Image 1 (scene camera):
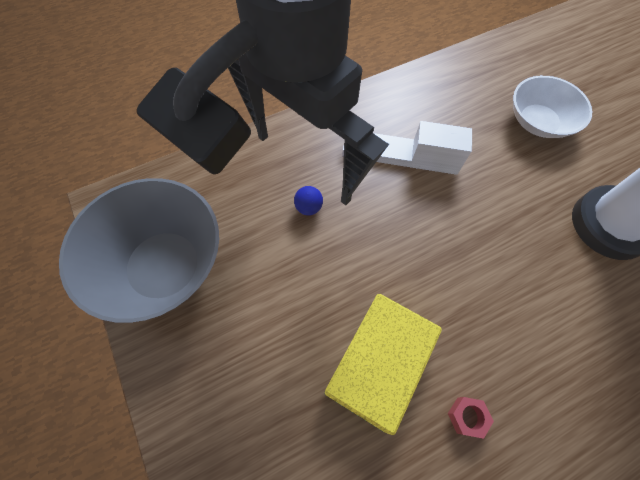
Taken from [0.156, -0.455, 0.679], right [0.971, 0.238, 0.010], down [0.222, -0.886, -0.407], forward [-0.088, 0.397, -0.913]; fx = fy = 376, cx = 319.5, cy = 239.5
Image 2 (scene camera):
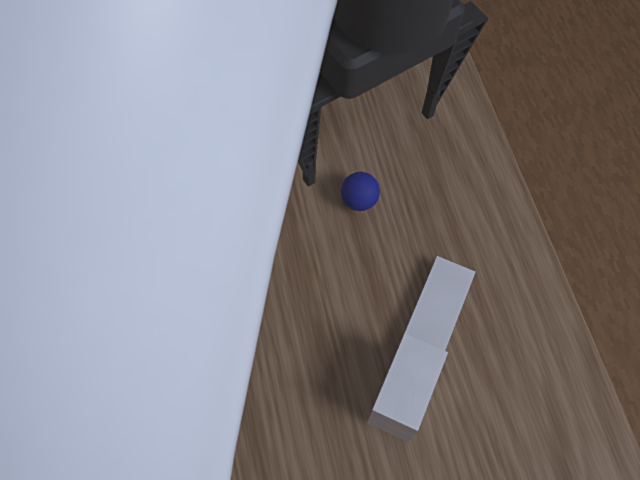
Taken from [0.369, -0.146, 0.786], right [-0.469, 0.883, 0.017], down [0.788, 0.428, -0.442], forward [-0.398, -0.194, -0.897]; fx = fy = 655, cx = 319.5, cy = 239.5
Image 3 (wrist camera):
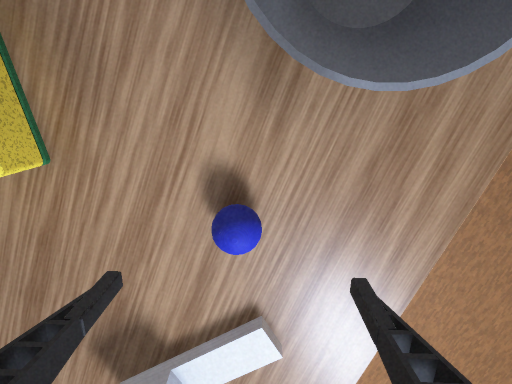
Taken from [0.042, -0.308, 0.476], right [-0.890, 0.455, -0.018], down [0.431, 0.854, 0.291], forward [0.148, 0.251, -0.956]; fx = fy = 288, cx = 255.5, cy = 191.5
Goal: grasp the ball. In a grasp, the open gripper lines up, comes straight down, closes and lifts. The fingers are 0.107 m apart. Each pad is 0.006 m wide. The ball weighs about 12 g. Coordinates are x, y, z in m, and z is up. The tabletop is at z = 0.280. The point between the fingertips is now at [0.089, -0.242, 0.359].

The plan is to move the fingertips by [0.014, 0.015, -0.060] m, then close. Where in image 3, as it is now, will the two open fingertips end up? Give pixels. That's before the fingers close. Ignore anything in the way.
[158, 253] and [313, 257]

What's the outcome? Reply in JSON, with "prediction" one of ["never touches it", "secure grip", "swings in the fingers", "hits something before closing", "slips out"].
{"prediction": "slips out"}

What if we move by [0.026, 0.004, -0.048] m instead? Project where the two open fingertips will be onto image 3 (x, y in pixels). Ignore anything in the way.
[127, 256] and [292, 261]

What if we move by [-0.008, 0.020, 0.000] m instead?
[158, 304] and [380, 310]

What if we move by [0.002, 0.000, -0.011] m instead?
[130, 267] and [340, 272]

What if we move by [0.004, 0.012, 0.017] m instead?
[112, 327] and [364, 335]

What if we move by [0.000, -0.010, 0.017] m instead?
[88, 283] and [353, 291]

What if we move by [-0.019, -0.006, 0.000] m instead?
[150, 253] and [385, 259]

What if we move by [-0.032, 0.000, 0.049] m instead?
[136, 332] and [505, 343]
